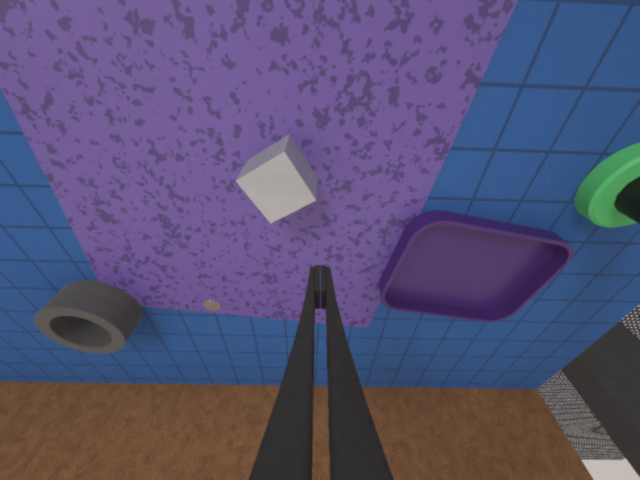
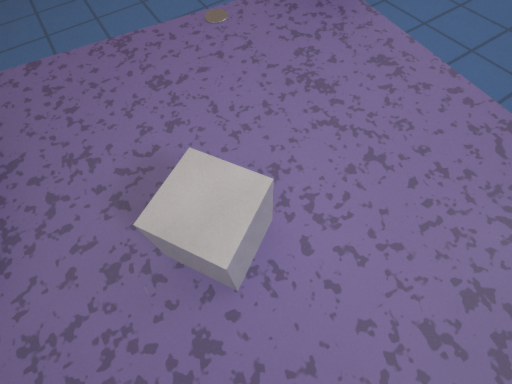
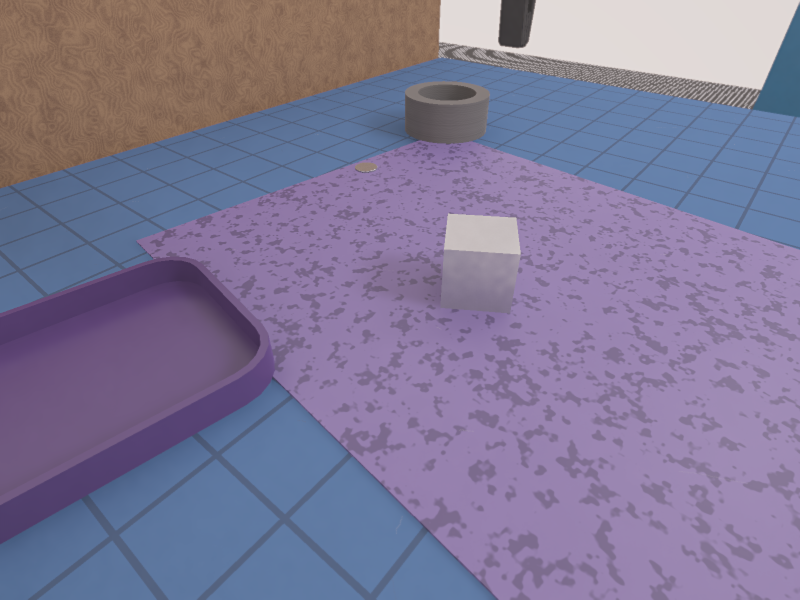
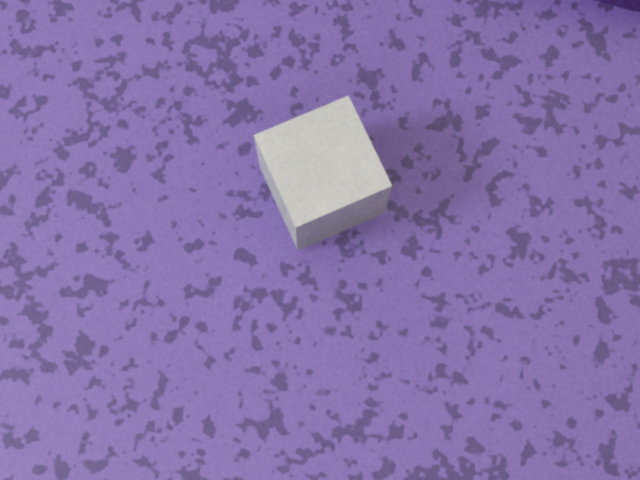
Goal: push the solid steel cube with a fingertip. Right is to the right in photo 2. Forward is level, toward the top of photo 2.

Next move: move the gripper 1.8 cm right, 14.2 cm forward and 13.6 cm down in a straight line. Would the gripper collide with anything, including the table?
No
